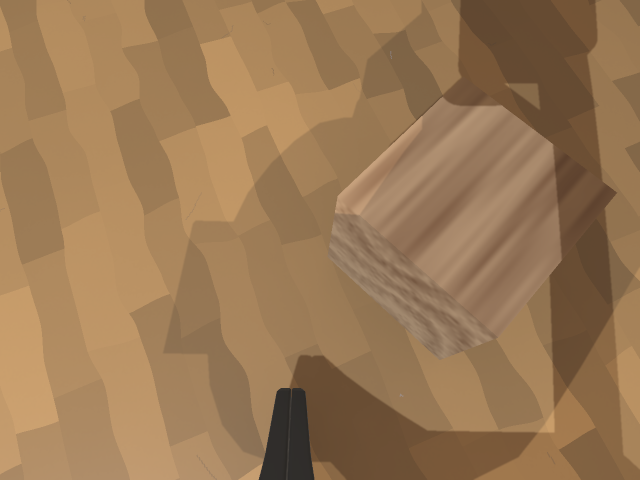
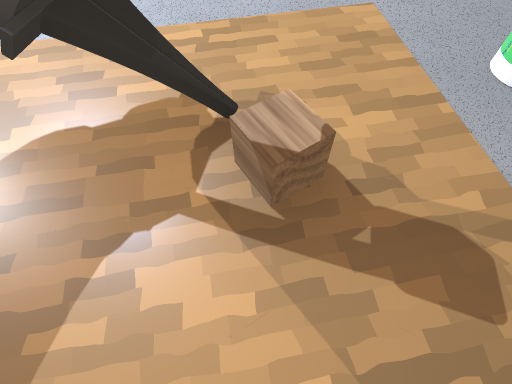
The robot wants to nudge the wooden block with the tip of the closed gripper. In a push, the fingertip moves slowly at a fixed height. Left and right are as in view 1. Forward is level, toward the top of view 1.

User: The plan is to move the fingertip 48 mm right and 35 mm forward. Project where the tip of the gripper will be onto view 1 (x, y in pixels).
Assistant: (458, 275)

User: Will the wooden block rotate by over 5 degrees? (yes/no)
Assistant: yes
